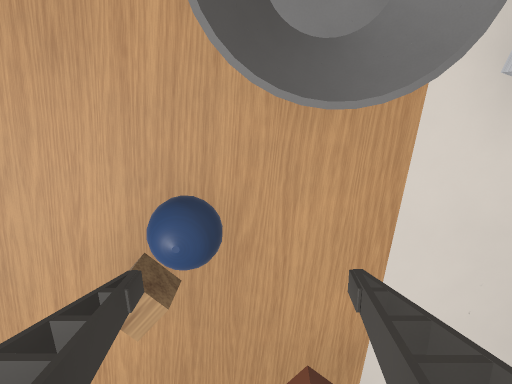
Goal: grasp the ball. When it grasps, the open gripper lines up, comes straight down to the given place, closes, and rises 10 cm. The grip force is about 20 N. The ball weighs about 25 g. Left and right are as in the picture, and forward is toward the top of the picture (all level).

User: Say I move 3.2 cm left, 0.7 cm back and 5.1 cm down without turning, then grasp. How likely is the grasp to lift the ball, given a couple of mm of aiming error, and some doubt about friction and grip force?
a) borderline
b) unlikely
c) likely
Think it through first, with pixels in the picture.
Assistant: Open fingertips: [121, 243] and [270, 242]
Their height above the table: 2.4 cm
Way in: clear.
The fingers overlap it by 1.9 cm from their tips.
Width at the pads: 4.2 cm
Once gripped, the pads press on it about 10° from head-on.
Weight: about 25 g
Center of mass: [185, 232], 0.5 cm horizontally from the middle of where it's gripped
The pads can hold that.
Answer: c

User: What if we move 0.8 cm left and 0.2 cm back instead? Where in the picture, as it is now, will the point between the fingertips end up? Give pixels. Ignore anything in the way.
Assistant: [226, 285]

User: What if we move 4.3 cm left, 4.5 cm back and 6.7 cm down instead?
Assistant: [187, 284]

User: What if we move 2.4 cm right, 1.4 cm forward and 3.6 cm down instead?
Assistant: [296, 219]
